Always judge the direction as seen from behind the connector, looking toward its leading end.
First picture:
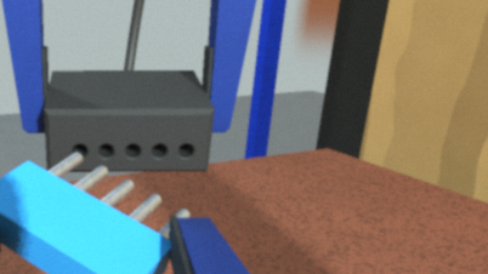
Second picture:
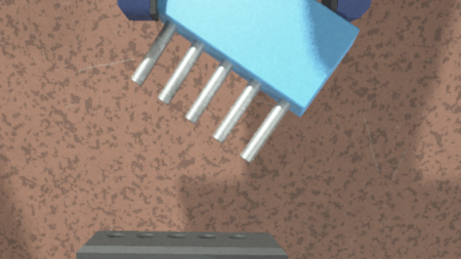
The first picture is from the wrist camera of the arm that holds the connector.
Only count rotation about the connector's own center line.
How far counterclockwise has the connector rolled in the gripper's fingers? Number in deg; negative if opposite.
-11
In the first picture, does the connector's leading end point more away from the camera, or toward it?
Away
